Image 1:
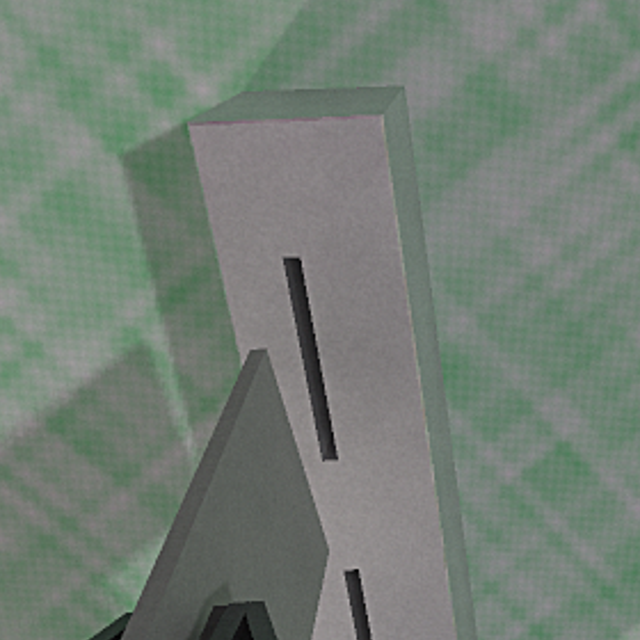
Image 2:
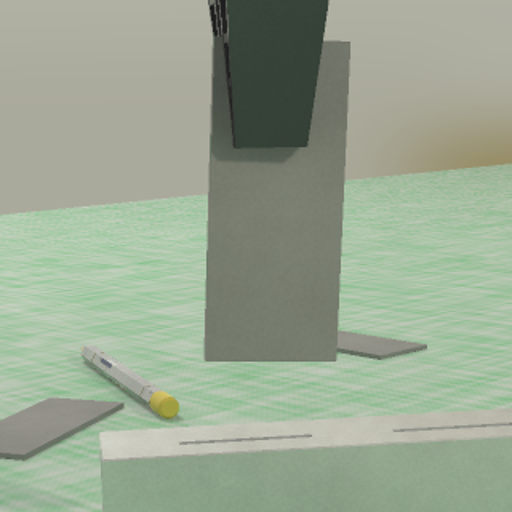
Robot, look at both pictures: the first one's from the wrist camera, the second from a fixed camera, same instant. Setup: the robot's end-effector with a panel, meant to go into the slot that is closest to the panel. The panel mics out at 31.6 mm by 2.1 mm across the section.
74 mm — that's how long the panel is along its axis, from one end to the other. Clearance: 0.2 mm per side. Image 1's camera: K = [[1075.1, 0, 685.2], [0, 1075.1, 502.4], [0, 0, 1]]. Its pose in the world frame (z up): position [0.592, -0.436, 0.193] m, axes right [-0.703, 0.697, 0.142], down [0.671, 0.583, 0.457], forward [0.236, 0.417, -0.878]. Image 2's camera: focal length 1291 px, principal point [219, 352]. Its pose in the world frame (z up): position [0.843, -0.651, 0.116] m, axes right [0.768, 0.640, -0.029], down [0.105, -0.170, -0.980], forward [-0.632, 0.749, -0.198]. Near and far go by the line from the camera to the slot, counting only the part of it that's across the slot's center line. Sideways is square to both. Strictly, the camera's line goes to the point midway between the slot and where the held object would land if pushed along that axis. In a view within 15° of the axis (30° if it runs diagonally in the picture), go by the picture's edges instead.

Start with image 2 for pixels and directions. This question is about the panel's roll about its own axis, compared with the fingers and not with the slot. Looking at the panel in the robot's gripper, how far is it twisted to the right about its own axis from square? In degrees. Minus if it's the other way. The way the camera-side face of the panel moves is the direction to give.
4.2
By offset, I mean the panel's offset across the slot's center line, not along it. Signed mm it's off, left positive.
-6.3 mm
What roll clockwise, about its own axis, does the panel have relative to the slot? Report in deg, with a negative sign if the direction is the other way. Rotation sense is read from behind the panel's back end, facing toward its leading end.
-4.2
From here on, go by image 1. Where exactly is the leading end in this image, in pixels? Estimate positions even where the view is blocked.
[292, 455]
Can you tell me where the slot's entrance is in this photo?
[311, 363]
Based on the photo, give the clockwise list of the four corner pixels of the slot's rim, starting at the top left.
[282, 257], [300, 256], [338, 460], [322, 461]
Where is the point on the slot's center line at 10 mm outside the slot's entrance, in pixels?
[300, 388]
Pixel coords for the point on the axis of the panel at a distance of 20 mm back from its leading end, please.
[269, 533]
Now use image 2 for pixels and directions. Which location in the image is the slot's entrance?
[245, 439]
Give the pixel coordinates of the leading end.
[270, 361]
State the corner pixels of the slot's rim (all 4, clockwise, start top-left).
[178, 442], [310, 434], [312, 437], [179, 444]
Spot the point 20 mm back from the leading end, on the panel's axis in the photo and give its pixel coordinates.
[273, 276]
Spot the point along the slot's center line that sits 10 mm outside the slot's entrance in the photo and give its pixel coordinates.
[244, 398]
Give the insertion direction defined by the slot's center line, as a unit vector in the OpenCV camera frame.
[0.03, 0.98, 0.20]
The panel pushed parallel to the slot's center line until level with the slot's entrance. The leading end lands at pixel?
[272, 438]
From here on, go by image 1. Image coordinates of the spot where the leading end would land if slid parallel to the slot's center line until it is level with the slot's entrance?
[314, 403]
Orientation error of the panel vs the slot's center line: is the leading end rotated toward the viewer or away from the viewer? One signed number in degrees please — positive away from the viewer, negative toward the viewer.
-2.3
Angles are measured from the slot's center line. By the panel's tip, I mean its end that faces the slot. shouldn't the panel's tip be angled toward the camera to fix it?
no
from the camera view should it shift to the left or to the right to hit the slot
to the left
